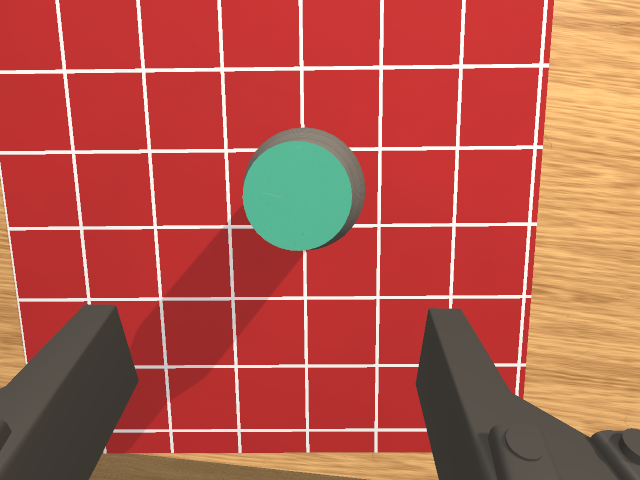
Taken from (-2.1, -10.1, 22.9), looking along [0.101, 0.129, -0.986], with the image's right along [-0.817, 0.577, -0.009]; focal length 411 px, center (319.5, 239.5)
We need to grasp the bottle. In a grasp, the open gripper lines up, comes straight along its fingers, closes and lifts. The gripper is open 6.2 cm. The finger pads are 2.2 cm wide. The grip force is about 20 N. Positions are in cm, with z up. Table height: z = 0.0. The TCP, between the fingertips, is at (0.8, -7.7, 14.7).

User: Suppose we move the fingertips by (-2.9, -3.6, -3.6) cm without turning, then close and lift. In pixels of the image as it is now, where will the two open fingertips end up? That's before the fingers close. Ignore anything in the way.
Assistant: (188, 136) and (410, 138)

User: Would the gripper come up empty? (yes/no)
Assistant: no

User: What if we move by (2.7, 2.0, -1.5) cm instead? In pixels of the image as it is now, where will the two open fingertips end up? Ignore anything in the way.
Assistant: (122, 438) and (360, 441)
